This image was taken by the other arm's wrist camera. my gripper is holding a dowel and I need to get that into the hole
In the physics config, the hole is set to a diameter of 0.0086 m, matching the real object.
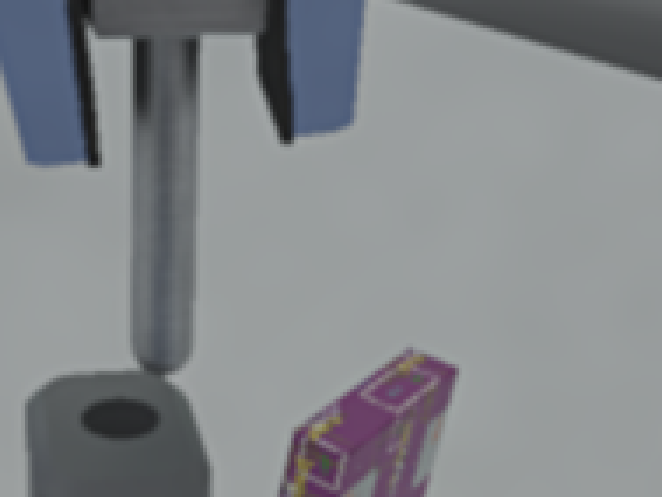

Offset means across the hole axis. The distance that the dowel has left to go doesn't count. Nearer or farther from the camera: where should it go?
nearer

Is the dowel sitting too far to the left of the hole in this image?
No

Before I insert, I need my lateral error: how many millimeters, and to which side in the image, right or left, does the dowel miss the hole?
4.4 mm, right

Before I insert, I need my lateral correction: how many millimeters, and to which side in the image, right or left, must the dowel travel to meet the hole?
4.4 mm, left
